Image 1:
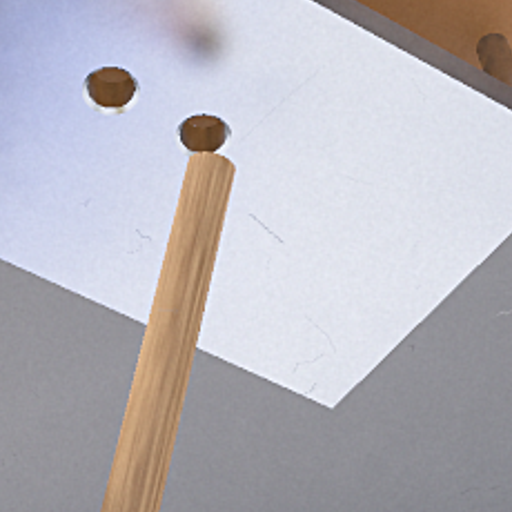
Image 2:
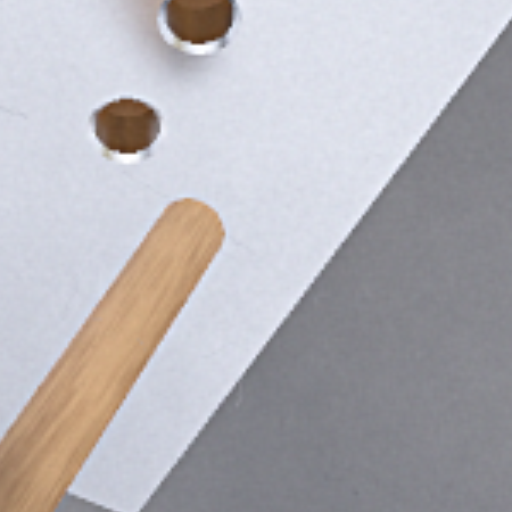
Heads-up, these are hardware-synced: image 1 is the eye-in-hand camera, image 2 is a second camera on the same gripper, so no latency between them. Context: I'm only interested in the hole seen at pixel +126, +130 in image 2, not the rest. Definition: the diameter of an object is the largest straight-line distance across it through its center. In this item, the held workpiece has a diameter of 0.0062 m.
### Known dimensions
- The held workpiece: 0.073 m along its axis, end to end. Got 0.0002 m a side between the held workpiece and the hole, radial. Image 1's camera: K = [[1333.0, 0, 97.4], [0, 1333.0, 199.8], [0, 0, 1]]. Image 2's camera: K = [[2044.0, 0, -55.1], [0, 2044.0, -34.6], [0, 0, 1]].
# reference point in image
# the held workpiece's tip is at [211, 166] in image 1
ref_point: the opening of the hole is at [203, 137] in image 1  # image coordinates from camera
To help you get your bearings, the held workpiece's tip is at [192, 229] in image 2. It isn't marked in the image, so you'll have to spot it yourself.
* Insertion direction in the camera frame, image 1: [0.05, -0.62, 0.78]
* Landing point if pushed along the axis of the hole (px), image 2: [189, 134]
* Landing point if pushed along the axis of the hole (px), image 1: [209, 101]

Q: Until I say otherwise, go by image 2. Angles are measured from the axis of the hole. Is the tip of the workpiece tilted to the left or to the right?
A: The tip is tilted to the right.

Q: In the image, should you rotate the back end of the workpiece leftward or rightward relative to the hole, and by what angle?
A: Rightward, 18°
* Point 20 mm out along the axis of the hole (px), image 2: [124, 260]
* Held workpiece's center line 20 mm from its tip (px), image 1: [179, 301]

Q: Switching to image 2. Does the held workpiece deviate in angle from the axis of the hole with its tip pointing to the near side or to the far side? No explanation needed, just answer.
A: Far side

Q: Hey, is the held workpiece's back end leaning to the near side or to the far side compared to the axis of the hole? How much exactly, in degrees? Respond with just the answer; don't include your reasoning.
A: Near side, 11 deg
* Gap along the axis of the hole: 14.8 mm
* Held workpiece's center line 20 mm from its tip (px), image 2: [121, 334]
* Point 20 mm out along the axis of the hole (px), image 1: [205, 229]

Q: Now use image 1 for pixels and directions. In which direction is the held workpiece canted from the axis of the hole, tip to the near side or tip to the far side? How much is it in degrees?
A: Near side, 17 deg

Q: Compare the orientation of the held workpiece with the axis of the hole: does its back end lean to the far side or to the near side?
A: Far side

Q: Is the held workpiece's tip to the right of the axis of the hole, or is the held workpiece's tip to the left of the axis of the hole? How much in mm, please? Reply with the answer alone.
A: Right, 1.0 mm

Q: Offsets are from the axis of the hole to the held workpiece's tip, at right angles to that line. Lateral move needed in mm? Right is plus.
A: -1.0 mm
